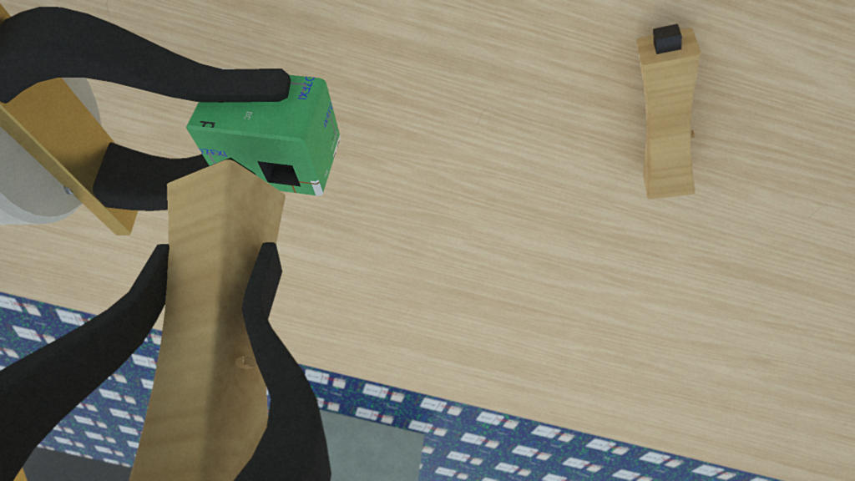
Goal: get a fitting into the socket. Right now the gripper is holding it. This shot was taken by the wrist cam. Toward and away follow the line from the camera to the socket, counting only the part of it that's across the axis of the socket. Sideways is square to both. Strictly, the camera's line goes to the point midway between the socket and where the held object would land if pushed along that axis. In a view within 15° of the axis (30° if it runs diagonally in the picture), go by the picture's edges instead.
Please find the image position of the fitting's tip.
(230, 170)
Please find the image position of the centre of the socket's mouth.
(279, 174)
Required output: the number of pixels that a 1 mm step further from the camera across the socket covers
1.8
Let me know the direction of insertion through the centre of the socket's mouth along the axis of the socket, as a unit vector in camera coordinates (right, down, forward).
[0.17, -0.86, 0.48]
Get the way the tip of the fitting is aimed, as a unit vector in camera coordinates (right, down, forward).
[-0.08, -0.90, 0.43]
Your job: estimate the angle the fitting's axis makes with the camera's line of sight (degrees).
58
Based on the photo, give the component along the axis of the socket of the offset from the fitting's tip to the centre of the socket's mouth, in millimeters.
8
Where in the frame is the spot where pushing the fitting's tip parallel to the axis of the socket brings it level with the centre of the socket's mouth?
(240, 146)
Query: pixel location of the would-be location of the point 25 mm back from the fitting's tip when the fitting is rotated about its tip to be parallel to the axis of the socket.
(194, 253)
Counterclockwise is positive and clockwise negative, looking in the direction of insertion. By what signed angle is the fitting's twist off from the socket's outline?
+24°
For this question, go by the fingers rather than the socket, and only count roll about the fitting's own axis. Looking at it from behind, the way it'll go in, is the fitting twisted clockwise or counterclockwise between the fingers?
counterclockwise
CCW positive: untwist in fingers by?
-26°
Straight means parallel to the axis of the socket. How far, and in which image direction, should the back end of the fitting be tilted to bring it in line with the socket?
14° to the left
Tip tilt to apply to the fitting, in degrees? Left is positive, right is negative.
-14°
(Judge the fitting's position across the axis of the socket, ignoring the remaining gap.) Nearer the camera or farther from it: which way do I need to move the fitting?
Farther from it.
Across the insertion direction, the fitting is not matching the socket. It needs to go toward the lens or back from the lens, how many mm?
Back from the lens, 6 mm.
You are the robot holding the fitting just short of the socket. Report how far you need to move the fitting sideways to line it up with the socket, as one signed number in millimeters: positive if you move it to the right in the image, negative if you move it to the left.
+12 mm
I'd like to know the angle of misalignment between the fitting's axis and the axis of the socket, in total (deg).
15
